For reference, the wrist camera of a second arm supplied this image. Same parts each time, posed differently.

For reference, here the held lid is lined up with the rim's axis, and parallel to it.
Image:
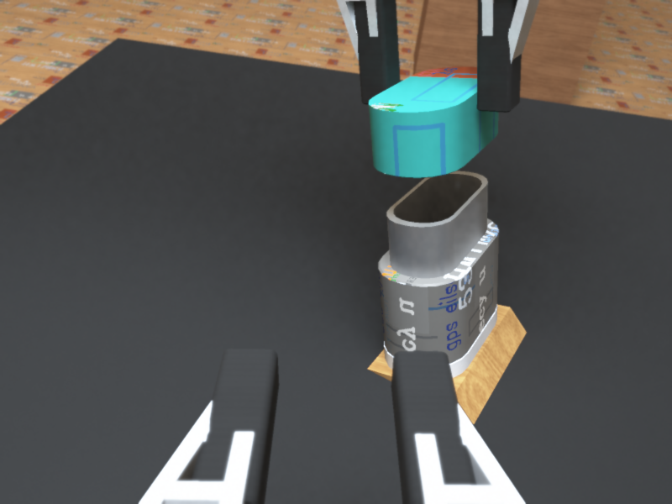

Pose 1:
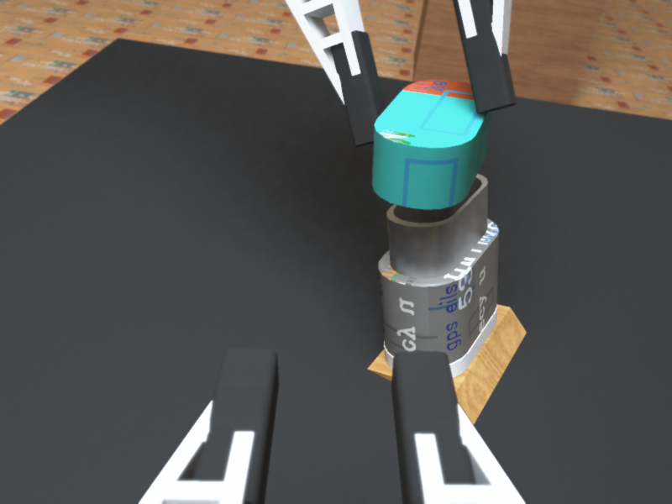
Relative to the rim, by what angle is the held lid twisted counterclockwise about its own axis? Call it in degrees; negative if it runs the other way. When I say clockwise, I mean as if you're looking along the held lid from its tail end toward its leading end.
10
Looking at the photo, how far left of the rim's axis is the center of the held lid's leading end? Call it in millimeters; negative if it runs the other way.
2.1
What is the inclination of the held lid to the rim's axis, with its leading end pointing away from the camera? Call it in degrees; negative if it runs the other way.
6
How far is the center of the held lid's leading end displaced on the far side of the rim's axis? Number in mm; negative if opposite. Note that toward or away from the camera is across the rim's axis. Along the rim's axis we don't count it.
-6.0
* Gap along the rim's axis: 12.2 mm

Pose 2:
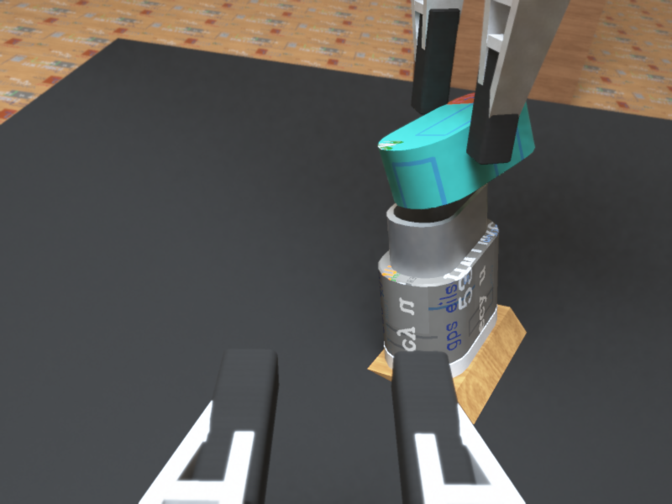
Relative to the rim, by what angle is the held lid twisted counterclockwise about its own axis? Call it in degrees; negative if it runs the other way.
-20
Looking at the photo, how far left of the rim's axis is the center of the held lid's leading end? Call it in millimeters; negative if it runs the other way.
-8.5
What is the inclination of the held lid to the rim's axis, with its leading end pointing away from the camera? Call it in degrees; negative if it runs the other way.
-2
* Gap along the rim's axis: 7.3 mm

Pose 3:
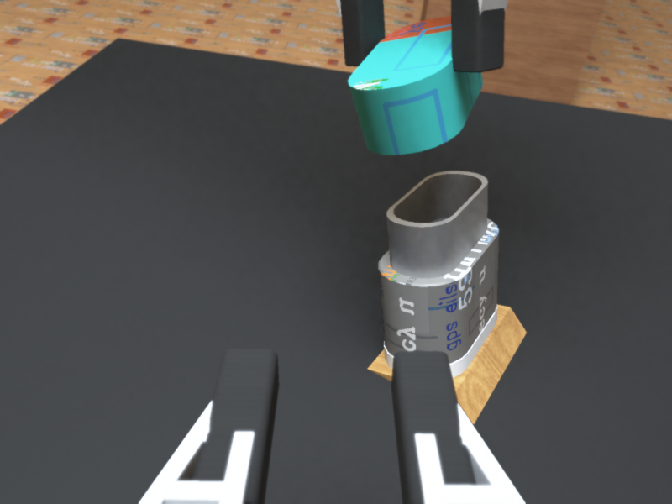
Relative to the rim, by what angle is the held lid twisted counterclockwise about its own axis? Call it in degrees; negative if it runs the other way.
9
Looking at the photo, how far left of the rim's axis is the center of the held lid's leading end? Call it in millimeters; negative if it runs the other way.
3.1
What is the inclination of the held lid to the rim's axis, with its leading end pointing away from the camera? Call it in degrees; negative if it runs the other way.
7
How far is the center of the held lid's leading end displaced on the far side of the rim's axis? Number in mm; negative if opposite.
-6.9
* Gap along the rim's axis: 30.1 mm
